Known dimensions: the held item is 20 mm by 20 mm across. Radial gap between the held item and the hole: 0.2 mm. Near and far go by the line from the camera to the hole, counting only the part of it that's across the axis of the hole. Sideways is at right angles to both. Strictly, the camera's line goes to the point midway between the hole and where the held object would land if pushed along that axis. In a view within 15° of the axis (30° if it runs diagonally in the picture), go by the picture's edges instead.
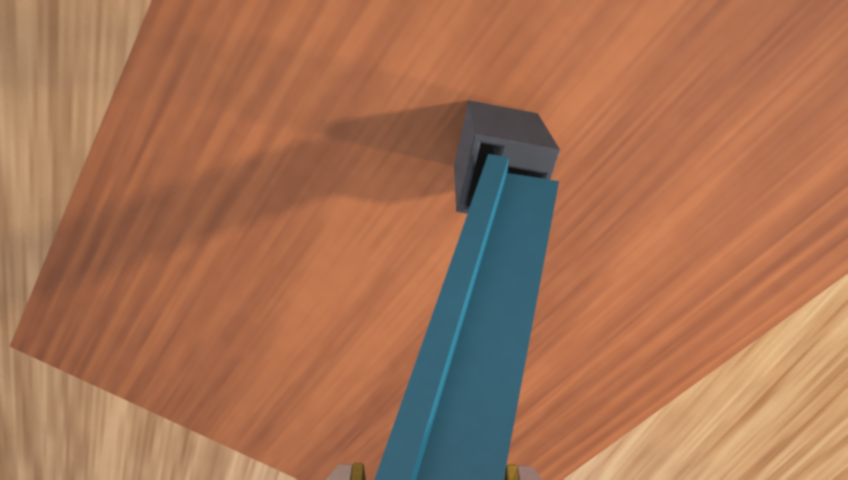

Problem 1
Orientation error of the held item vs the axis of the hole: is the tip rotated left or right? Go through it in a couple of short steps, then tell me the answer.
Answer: Tip at x=522, y=184
50 mm back along its center line: x=485, y=327
If it were straight, that would be at x=555, y=282
The difference has a component of 83.3 px left
At about 4.78 px/mm, that's 83.3 / 4.78 = 17.4 mm
Its tail end leans asin(17.4 / 50) = 20° that way, so its tip points right
Answer: right
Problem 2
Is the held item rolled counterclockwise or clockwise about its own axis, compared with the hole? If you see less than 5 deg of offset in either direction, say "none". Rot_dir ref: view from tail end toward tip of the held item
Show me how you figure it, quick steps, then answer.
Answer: Across its tip, its midline runs from x=491, y=180 to x=553, y=189
Matched to the hole, that would run from x=492, y=176 to x=551, y=193
So it's rolled about 10° counterclockwise
Answer: counterclockwise
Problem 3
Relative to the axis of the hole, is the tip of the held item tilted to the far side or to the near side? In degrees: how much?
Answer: near side, 12 deg
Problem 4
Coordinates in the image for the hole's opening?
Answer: x=506, y=182
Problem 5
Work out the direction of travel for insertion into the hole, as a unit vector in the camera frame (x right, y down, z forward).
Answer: [0.03, -0.48, 0.87]
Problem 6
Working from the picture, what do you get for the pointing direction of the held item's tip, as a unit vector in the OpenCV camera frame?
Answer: [0.29, -0.70, 0.65]
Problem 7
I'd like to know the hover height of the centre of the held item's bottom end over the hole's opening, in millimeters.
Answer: 5.1 mm
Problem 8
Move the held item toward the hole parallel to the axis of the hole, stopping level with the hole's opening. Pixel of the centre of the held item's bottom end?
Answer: x=519, y=178
